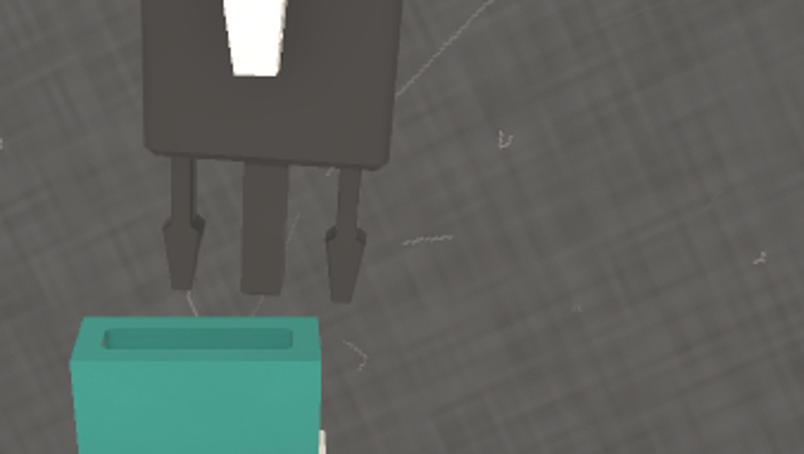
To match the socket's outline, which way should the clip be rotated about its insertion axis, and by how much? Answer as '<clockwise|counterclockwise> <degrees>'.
counterclockwise 7
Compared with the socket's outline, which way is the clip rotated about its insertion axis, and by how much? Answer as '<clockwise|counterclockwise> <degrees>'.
clockwise 7
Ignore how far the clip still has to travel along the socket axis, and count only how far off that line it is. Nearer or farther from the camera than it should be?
nearer
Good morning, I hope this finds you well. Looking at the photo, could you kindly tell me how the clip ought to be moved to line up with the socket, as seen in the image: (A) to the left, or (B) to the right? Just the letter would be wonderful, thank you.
A
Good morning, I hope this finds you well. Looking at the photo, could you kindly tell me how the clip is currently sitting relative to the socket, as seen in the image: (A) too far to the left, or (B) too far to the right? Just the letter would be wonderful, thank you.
B
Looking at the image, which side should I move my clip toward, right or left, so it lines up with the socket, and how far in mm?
Left, 8.6 mm
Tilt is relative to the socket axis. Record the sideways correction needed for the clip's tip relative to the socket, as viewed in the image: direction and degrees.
Right, 2°
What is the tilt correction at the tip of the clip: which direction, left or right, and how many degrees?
Right, 2°
